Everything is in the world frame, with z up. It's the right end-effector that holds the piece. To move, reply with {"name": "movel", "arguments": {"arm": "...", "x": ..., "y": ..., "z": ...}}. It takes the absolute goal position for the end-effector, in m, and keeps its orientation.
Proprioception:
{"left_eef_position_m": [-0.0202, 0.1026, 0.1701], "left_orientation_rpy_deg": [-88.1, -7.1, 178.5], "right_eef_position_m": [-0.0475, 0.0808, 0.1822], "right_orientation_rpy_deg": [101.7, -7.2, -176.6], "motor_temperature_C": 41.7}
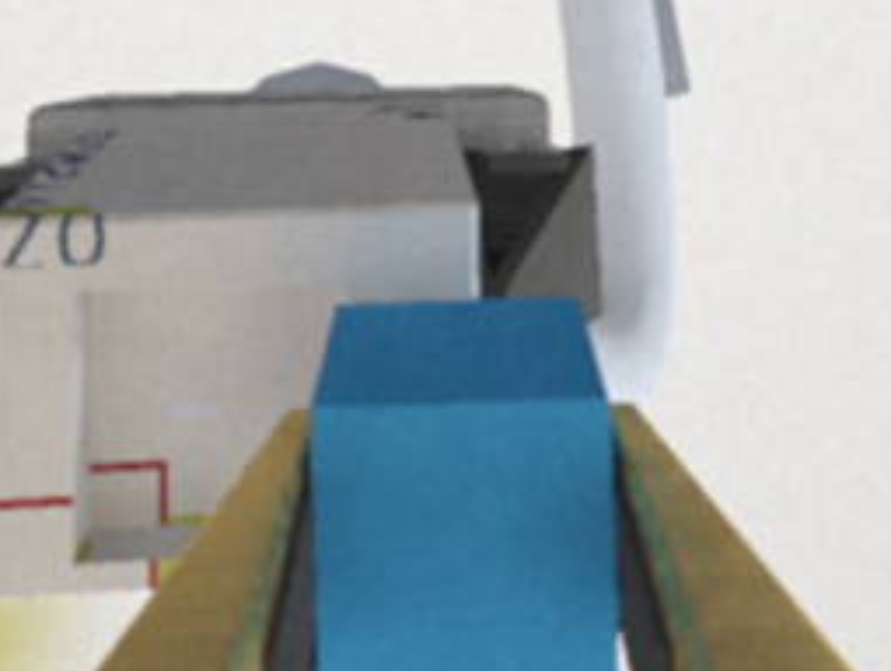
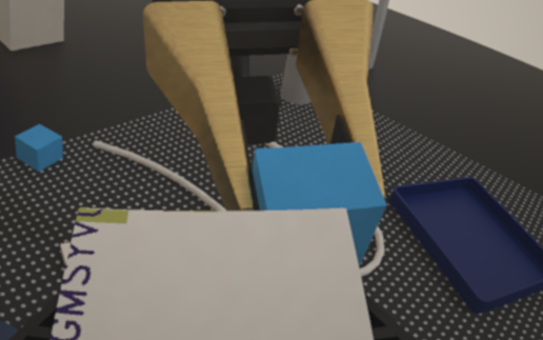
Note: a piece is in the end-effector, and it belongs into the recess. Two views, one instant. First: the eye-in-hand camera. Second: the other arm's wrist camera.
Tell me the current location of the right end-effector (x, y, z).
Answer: [-0.0475, 0.0808, 0.1822]
